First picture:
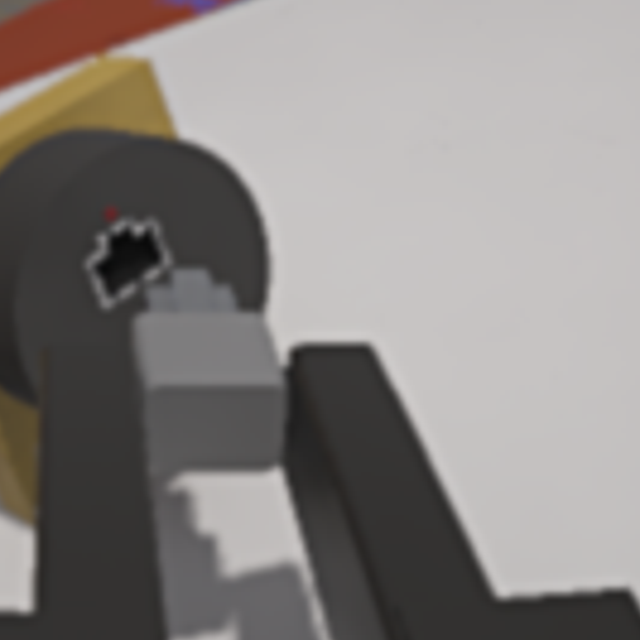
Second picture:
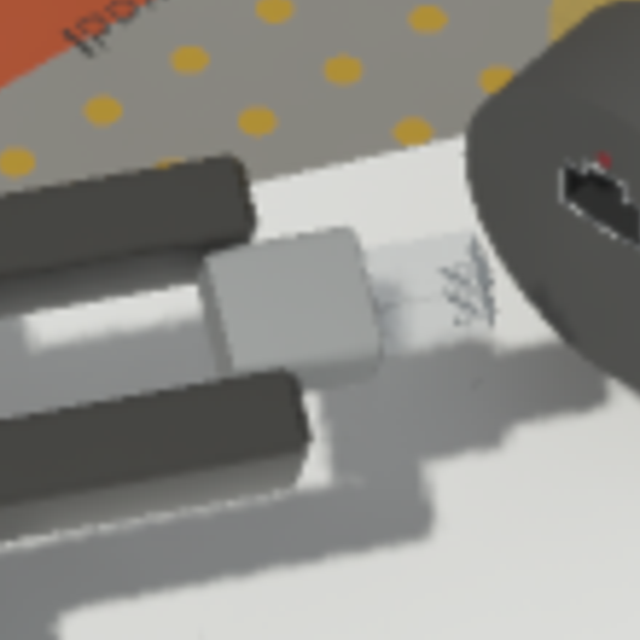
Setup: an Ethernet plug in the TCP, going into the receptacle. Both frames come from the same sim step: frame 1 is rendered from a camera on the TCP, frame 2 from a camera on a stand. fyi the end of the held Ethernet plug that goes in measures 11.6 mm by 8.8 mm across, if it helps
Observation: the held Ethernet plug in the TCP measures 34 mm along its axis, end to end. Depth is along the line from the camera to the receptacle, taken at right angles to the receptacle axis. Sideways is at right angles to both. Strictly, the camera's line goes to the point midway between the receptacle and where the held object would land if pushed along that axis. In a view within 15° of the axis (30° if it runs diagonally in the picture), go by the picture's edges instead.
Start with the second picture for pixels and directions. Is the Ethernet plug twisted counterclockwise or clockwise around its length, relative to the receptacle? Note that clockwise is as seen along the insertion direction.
clockwise
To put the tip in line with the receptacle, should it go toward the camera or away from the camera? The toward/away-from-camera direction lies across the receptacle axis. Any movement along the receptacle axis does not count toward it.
toward
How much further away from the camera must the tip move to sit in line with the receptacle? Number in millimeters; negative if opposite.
-3
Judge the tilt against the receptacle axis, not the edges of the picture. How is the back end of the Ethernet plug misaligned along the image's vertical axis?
Tilted up
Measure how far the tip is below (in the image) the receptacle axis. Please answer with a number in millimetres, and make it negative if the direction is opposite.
-3
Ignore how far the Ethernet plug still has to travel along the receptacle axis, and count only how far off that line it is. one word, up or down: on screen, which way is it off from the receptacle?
up
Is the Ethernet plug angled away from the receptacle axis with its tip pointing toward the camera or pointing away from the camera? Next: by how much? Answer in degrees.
toward, 15°
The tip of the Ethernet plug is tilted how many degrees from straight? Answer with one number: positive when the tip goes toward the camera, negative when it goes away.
+15°
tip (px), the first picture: x=187, y=306
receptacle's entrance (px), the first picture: x=129, y=262
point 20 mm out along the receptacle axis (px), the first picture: x=211, y=287
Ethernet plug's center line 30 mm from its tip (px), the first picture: x=210, y=414
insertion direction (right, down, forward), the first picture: [-0.51, -0.16, 0.85]
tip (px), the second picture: x=483, y=281
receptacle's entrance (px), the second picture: x=603, y=206
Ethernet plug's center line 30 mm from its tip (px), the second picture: x=244, y=324
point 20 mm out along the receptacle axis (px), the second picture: x=497, y=298
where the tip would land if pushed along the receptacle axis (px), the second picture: x=579, y=197
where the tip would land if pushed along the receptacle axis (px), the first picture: x=113, y=281
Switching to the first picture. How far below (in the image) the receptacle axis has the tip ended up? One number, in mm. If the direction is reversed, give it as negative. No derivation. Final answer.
3
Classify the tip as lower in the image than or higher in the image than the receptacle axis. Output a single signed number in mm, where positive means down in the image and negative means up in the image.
3
